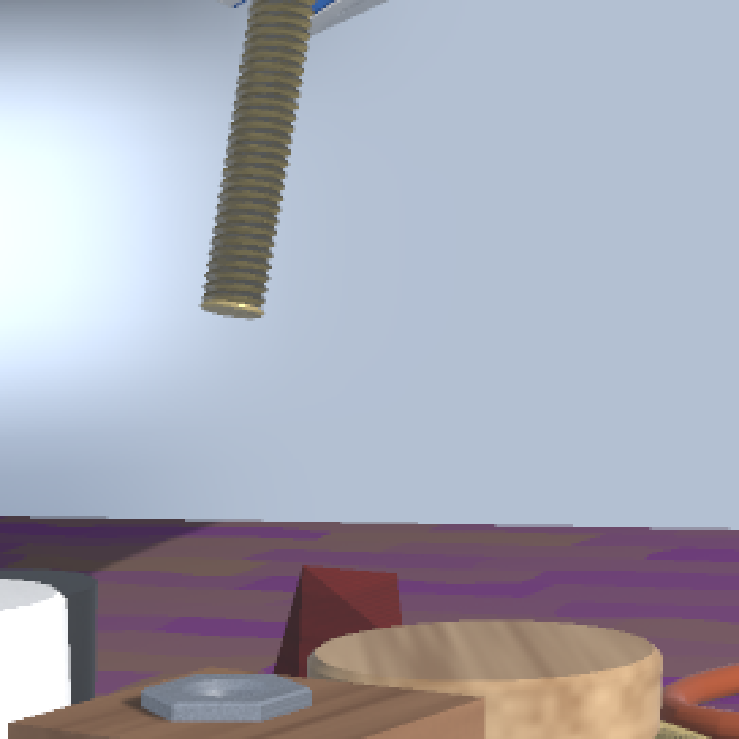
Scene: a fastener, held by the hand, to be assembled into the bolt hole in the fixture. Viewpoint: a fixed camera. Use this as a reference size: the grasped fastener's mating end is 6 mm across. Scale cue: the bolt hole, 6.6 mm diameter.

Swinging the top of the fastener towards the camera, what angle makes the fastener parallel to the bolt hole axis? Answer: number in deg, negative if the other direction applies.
11
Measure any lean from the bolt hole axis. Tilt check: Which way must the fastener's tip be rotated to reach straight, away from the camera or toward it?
The tip must be rotated 11° away from the camera.
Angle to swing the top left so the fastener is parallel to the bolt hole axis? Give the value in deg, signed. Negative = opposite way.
11
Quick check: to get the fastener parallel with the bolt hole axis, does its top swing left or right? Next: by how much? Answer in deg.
11 degrees left
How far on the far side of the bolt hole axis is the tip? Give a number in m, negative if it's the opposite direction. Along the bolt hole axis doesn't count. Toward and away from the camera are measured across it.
-0.003
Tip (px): [231, 312]
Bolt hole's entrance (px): [225, 687]
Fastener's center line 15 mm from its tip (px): [259, 142]
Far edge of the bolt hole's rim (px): [225, 680]
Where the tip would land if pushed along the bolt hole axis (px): [237, 692]
